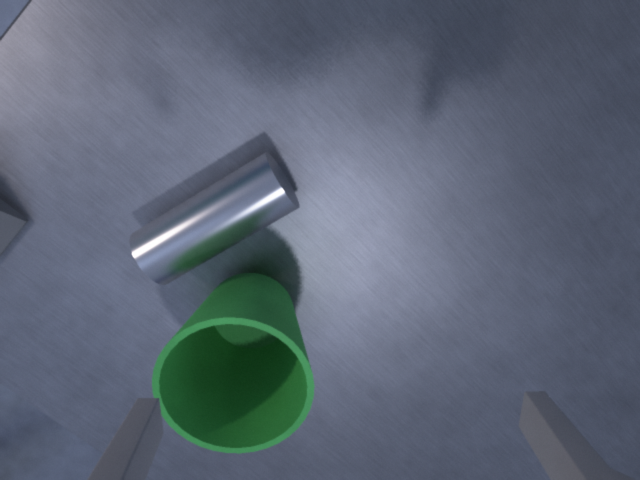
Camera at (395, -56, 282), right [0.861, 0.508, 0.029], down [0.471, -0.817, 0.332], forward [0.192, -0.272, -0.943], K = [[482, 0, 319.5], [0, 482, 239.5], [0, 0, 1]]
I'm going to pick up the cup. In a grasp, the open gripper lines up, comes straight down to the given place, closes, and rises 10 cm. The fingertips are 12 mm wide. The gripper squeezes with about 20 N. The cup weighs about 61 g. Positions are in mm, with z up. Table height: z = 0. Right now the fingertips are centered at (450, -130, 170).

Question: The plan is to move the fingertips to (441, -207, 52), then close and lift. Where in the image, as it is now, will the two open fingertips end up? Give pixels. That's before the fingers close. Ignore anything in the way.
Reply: (148, 365) and (333, 362)

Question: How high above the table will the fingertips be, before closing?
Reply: 52 mm

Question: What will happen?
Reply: It's held firmly, and lifts cleanly.

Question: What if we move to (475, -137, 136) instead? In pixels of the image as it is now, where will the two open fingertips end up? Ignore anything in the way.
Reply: (244, 394) and (524, 390)

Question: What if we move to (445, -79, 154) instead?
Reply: (236, 238) and (594, 235)

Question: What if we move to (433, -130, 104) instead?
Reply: (167, 287) and (419, 285)

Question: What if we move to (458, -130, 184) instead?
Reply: (175, 467) and (570, 459)

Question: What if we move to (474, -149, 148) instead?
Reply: (219, 441) and (513, 435)

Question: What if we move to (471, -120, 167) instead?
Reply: (245, 415) and (593, 408)

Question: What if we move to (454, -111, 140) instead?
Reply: (219, 319) and (526, 315)

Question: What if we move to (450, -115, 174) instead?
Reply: (181, 384) and (563, 378)
